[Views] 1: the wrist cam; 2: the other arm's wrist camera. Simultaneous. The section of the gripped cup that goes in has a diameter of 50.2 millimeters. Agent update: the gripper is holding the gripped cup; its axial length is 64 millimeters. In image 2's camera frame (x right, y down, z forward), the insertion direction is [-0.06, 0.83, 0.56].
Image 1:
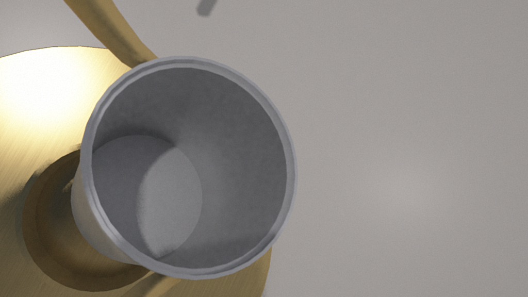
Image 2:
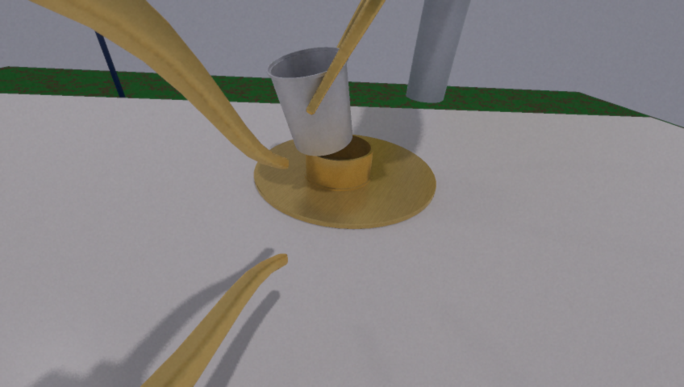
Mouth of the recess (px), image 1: (103, 217)
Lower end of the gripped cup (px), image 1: (142, 196)
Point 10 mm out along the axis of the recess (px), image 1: (102, 220)
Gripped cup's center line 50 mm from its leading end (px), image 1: (185, 171)
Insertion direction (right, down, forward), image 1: [-0.31, 0.07, 0.95]
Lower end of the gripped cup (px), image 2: (323, 138)
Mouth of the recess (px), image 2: (339, 145)
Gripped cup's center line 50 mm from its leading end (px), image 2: (311, 80)
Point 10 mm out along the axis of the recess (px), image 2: (340, 134)
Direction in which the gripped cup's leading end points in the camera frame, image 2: [0.14, 0.72, 0.68]
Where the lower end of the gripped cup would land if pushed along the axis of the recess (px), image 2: (323, 148)
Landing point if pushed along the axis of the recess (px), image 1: (141, 195)
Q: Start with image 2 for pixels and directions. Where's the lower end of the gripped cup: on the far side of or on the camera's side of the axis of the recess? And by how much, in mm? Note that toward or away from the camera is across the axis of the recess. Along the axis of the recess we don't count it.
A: Camera's side, 8 mm
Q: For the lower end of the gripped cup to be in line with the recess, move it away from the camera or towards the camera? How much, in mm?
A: Away, 8 mm
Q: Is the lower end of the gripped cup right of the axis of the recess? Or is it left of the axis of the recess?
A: Left
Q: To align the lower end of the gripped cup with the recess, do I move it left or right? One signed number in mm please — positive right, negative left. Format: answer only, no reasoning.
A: +14
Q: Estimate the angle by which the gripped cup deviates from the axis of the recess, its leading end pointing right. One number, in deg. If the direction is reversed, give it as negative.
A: +11
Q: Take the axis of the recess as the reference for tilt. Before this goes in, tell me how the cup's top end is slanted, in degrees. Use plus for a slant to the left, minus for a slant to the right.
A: +11°
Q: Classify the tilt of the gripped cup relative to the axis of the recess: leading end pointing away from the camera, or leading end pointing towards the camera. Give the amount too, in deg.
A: Away, 10°
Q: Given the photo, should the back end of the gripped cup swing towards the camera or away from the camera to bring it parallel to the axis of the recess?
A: Away
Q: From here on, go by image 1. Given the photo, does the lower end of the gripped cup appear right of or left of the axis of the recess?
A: Right
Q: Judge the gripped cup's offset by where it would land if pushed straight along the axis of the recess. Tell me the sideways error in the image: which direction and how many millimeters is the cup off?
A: Right, 14 mm
